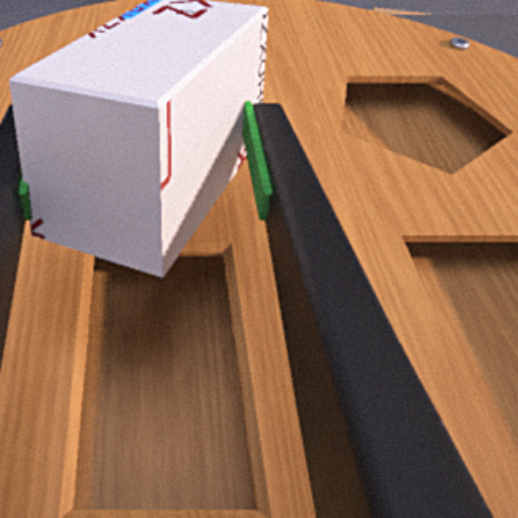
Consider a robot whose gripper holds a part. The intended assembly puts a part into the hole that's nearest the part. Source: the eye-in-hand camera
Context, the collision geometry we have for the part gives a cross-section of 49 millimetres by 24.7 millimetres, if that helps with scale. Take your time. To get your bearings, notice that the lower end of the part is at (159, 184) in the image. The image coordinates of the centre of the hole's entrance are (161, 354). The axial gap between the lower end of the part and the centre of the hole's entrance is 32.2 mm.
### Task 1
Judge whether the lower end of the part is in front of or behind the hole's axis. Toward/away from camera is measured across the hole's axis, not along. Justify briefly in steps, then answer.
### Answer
Leading end at (159, 184), hole at (161, 354)
Gap along the axis ≈ 32.2 mm
Pushed straight in, it lands at (157, 287)
Its miss has a component of 67.3 px away from the viewer
Scale that way ≈ 4.04 px/mm
Offset = 67.3 / 4.04 = 16.7 mm
Answer: behind
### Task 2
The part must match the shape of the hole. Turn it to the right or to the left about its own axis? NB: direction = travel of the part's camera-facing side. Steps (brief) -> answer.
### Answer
Across its leading end, its midline runs from (107, 171) to (216, 197)
Matched to the hole, that would run from (99, 185) to (220, 182)
So it's rolled about 27° to the left
Answer: right
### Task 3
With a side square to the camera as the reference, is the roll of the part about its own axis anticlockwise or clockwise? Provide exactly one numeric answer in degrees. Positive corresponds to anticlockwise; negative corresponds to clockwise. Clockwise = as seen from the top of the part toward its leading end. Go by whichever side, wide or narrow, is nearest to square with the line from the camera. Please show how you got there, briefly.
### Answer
Across its leading end, its midline runs from (107, 171) to (216, 197)
Square to the camera, that would run from (99, 185) to (220, 182)
So it's rolled about 26° clockwise
Answer: -26
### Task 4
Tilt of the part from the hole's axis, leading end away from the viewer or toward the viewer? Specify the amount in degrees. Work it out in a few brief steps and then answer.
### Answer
Leading end at (159, 184)
20 mm back along its center line: (157, 89)
If it were straight, that would be at (161, 99)
The difference has a component of 12.7 px away from the viewer
At about 3.29 px/mm, that's 12.7 / 3.29 = 3.9 mm
Its top leans asin(3.9 / 20) = 11° that way, so its leading end points toward the viewer
Answer: 11 degrees toward
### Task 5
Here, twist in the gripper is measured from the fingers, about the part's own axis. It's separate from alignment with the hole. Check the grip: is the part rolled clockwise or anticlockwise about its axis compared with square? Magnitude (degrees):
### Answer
27 degrees clockwise
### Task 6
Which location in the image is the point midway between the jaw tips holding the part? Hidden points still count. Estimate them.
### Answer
(145, 113)
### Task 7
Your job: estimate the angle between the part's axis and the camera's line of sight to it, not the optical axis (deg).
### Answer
57
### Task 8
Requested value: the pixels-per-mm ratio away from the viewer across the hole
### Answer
4.5
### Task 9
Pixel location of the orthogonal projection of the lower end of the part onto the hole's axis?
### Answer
(164, 251)
